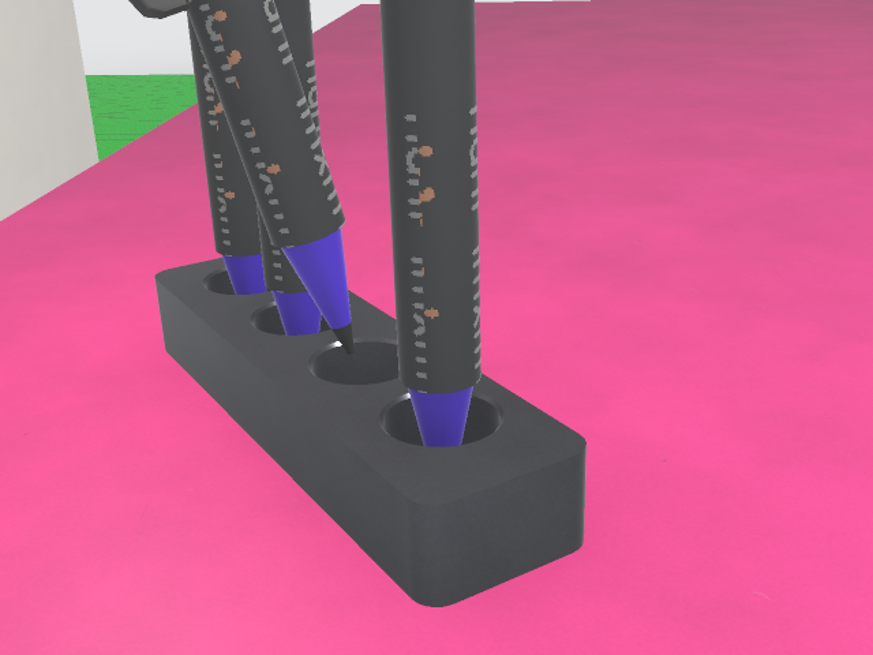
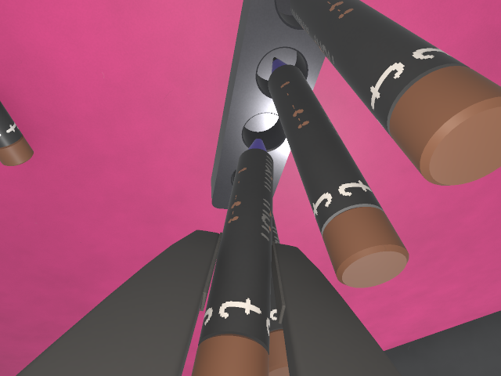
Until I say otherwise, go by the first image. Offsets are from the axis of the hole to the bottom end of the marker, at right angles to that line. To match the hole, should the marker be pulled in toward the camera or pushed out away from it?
Pushed out
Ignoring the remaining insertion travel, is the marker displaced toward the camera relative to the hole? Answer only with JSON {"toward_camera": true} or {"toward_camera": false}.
{"toward_camera": true}
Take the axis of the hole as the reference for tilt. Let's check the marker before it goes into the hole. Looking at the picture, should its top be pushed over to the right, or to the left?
Right
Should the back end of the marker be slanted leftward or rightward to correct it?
It should be slanted rightward.
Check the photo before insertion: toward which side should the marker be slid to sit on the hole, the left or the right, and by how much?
The right, 2.9 mm
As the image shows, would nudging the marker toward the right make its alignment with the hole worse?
No
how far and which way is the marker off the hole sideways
2.9 mm left
